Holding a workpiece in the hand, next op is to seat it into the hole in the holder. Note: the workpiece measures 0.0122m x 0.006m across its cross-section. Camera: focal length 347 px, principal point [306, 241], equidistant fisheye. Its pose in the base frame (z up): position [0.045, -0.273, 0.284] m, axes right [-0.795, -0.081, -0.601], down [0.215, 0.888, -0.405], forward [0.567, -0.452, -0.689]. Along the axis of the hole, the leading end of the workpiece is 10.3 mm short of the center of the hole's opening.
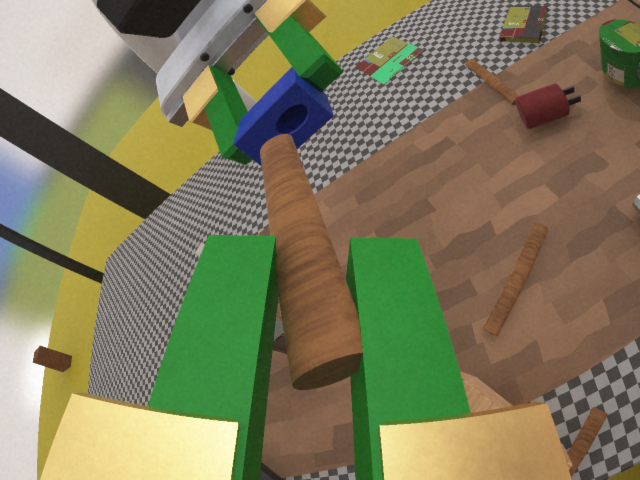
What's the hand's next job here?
Tilt the workpiece's rear end 6° left and 6° to the far side, pivoting on its tip. Roll it 18° counterclockwise, as seen from its rear end. Shift the workpiece 5 mm right and 5 mm to the near side. Then guide it straight in.
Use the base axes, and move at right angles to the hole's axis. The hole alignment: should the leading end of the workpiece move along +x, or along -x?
-x
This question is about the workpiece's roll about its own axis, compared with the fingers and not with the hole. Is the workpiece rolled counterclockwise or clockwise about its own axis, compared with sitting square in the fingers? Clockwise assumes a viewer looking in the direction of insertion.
counterclockwise
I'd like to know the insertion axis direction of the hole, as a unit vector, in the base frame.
[0.32, -0.92, -0.21]
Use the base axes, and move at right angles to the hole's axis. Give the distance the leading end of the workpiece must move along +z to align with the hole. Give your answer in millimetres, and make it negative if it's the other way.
0
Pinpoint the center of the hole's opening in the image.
[292, 120]
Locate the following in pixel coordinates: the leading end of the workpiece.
[276, 145]
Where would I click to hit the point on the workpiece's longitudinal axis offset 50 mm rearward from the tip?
[295, 226]
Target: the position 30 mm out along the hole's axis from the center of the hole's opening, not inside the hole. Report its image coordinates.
[293, 159]
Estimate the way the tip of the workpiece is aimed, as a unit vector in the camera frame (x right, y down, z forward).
[-0.16, -0.58, 0.80]
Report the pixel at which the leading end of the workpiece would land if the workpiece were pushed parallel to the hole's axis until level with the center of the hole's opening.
[276, 133]
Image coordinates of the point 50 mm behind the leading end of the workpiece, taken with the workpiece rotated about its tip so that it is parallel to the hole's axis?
[271, 245]
